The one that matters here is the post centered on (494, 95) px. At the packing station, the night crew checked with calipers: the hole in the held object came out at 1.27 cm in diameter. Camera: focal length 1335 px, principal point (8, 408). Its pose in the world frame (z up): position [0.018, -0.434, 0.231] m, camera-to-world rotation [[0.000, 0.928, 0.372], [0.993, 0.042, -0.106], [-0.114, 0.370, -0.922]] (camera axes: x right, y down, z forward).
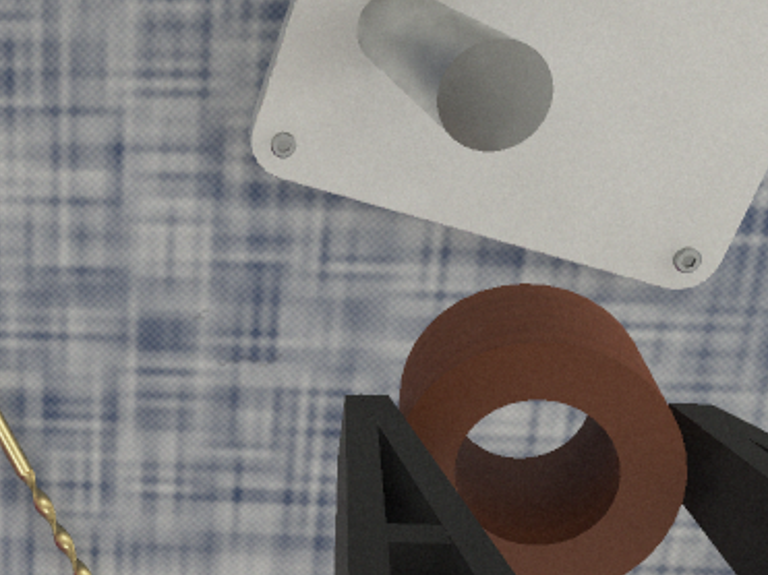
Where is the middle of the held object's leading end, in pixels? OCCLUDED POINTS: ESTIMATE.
(520, 396)

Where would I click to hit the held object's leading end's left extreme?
(400, 385)

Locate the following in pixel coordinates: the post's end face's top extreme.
(502, 38)

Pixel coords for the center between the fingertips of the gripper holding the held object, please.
(522, 431)

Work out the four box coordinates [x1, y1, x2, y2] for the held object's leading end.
[399, 283, 646, 503]

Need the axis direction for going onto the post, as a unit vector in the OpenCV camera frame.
[0.11, -0.37, 0.92]

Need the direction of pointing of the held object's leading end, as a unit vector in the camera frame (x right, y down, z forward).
[0.29, -0.30, 0.91]

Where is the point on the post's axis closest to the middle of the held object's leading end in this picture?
(564, 143)

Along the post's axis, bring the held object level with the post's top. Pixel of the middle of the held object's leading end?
(461, 308)

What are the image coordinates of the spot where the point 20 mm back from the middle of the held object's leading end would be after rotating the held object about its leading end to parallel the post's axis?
(577, 483)

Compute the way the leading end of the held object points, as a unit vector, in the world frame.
[0.06, 0.18, -0.98]

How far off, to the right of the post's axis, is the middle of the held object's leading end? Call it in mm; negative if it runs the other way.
-0.5

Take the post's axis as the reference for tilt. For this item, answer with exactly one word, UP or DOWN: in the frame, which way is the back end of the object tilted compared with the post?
UP

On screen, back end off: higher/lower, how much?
Higher, 3°

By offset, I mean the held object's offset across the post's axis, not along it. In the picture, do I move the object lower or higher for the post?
Move it higher in the picture.

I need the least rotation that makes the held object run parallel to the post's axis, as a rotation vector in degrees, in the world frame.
[-10, 3, 0]

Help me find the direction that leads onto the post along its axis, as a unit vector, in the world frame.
[0.00, 0.00, -1.00]

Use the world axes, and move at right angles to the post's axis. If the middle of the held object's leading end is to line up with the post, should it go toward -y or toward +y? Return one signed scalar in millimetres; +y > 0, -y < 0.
0.5
